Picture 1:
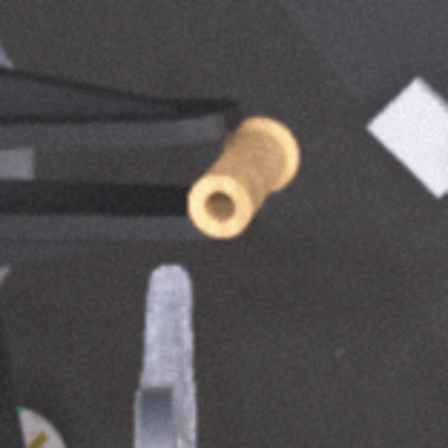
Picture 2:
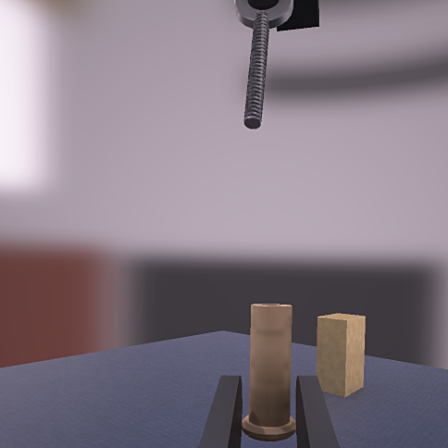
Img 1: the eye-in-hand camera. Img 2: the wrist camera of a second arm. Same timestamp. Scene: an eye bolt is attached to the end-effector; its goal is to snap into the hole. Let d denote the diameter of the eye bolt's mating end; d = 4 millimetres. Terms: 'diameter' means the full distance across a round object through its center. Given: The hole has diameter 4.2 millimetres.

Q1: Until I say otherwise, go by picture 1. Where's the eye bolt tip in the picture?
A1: (169, 282)
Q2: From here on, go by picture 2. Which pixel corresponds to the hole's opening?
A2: (271, 305)
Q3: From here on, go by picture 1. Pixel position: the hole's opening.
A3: (219, 206)
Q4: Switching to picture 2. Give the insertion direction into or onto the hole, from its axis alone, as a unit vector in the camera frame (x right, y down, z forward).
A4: [-0.02, 1.00, -0.01]
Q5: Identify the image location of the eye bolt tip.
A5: (252, 123)
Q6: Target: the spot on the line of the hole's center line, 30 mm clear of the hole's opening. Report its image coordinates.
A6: (274, 156)
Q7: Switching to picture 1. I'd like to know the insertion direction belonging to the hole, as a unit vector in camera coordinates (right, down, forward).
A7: [0.33, -0.27, 0.91]
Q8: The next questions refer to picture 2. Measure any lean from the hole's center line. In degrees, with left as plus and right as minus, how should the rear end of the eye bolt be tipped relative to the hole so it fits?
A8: +3.0°
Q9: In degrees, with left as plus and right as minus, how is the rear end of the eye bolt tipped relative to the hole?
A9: -3.0°
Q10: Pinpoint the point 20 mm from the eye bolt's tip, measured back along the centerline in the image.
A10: (259, 52)
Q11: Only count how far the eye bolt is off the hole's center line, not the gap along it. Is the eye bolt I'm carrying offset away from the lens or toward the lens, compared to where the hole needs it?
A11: It's offset away from the lens.
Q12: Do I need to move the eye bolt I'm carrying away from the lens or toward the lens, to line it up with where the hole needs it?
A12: I need to move it toward the lens.
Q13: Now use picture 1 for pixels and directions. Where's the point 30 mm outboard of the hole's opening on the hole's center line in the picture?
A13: (148, 296)
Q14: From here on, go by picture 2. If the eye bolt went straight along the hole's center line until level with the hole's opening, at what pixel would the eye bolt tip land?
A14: (248, 303)
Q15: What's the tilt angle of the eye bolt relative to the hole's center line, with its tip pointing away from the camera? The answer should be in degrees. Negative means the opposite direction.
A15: -16.0
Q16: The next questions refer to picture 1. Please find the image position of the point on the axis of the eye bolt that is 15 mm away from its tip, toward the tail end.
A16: (168, 354)
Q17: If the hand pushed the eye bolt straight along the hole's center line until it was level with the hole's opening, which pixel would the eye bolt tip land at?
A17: (259, 165)
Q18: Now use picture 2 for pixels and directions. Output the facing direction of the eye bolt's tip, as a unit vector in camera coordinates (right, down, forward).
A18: [-0.07, 0.95, -0.29]
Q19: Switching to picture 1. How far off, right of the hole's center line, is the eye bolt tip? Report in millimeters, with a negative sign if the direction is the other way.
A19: +5.0
